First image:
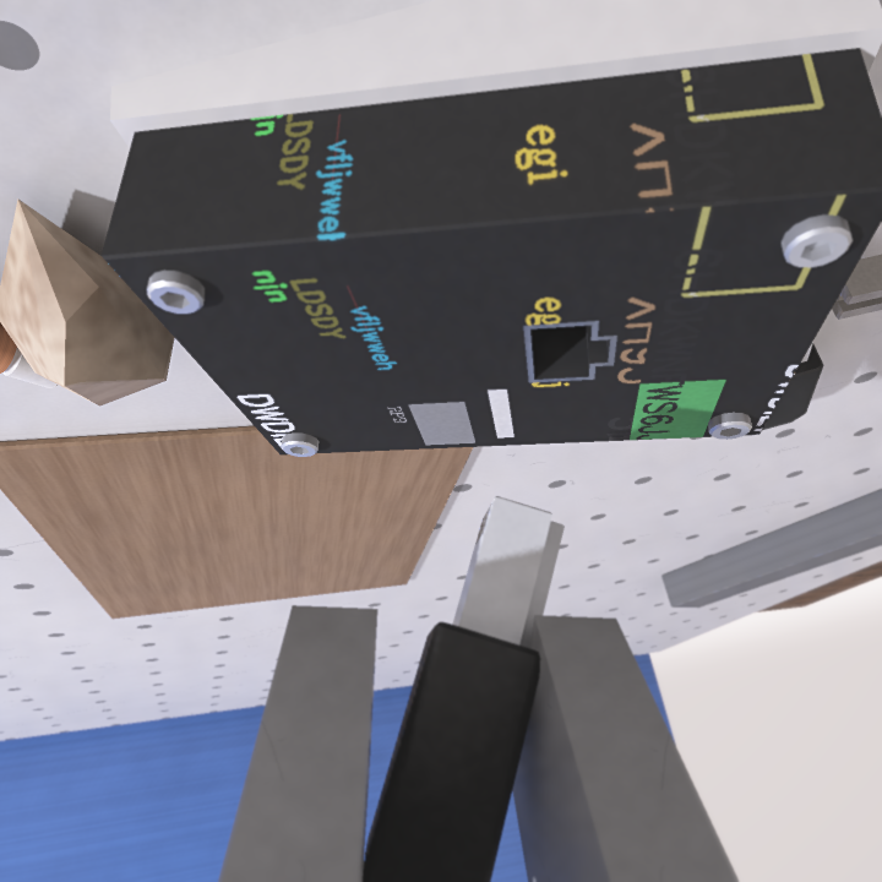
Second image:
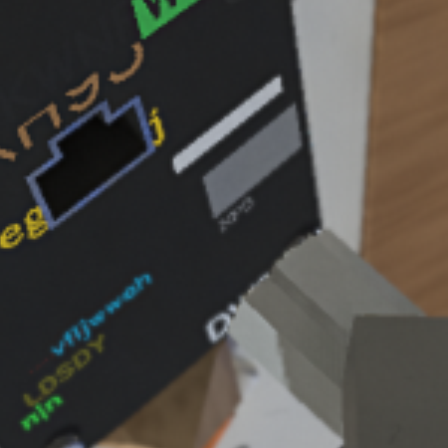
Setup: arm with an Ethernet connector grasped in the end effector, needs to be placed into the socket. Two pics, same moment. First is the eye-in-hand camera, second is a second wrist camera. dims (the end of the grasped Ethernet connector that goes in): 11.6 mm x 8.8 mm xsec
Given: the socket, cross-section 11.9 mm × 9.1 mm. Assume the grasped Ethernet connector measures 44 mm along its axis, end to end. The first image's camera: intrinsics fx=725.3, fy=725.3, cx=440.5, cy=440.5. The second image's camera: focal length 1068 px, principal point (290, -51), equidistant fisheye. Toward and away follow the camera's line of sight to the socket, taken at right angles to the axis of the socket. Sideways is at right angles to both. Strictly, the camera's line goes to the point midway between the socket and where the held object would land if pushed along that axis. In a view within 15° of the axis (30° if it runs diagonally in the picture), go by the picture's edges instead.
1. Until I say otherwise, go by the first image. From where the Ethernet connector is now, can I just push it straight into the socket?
No. Tilt the Ethernet connector's rear end 16° right and 2° closer to the camera, pivoting on its tip. Twist it 14° counterclockwise, as seen from its rear end. Move the Ethernet connector 6 mm right and 5 mm closer to the camera. Then push it straight in.
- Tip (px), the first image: (515, 515)
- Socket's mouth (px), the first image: (561, 353)
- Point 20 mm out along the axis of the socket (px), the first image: (569, 511)
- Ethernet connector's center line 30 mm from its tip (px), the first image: (443, 784)
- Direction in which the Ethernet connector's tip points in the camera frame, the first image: [0.28, -0.90, 0.33]
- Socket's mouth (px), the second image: (93, 163)
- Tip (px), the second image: (275, 278)
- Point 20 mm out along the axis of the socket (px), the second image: (235, 289)
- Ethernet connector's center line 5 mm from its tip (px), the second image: (315, 315)
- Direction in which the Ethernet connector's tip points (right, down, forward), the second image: [-0.72, -0.59, 0.37]
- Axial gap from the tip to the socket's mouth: 19 mm
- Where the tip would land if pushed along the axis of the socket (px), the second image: (147, 170)
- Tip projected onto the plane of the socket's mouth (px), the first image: (512, 377)
